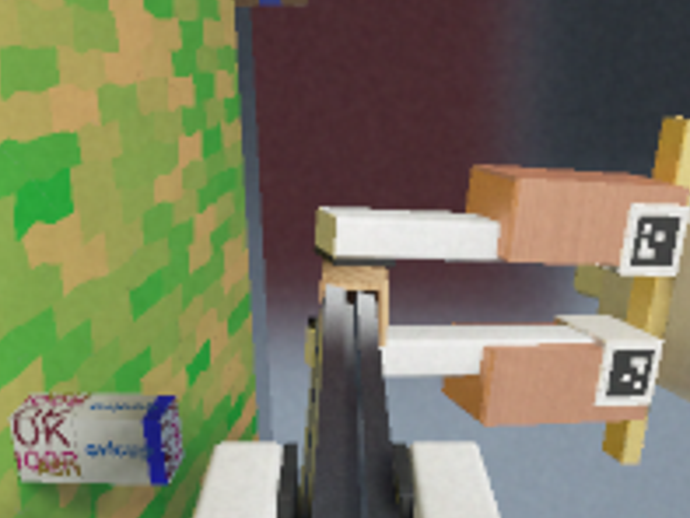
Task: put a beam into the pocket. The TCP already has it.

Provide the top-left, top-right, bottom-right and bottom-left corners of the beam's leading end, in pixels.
[326, 284], [374, 296], [362, 342], [314, 330]

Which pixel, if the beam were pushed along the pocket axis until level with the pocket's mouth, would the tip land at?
[344, 301]

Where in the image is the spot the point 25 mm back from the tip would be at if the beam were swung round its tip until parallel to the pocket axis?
[344, 353]

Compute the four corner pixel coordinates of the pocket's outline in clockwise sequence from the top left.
[329, 291], [380, 291], [379, 339], [329, 339]

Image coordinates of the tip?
[344, 313]

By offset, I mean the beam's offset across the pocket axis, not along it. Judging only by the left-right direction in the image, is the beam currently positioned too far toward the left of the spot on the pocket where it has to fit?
Yes

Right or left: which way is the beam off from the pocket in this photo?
It's off to the left.

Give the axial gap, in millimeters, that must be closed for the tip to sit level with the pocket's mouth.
Can't tell exactly at this size: about 0 to 16 mm. A closer look would help.

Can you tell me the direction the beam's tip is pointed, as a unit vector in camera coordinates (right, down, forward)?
[0.00, -0.33, 0.94]

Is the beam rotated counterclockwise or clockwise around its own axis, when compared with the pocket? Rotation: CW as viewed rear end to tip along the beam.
clockwise

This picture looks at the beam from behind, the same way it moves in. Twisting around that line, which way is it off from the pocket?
Clockwise.

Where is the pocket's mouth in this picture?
[354, 315]

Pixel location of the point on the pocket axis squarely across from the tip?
[355, 328]

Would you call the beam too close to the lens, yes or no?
Yes

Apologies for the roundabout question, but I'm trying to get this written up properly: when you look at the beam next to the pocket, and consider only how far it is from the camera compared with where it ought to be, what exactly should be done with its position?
Move it farther from the camera
